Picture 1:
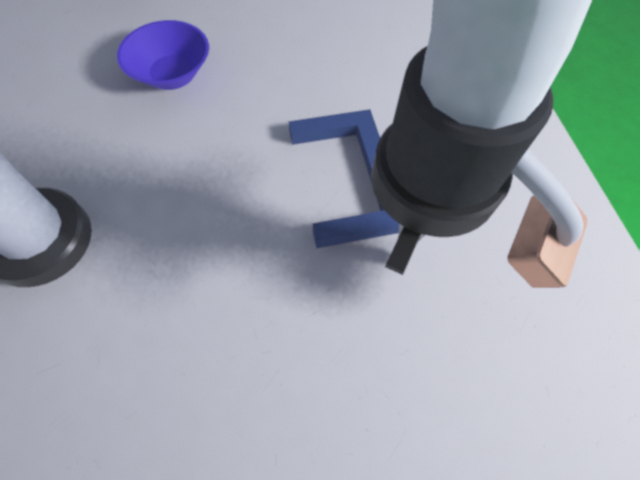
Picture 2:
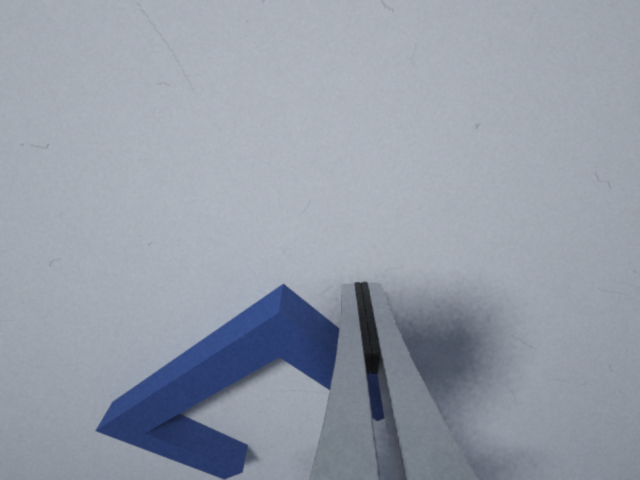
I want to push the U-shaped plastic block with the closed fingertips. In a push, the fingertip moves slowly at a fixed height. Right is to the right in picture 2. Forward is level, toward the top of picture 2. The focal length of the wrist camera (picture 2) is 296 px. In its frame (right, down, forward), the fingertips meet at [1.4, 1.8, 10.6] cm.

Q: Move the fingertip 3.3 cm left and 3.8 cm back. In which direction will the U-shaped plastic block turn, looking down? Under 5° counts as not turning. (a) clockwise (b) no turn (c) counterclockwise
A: b
